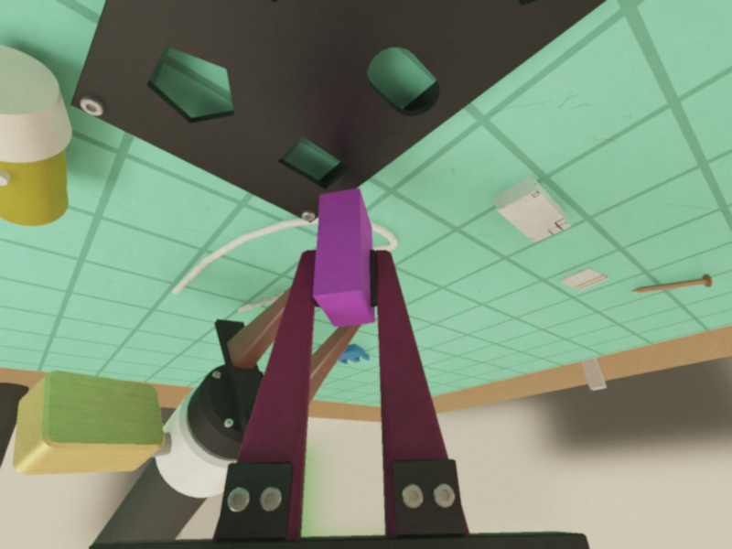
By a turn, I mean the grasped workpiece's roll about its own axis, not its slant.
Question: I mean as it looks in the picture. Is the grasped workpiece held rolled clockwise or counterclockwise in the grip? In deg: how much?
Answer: Counterclockwise, 13.1°
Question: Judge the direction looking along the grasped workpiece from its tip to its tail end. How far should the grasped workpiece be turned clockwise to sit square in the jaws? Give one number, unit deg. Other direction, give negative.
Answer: -13.1
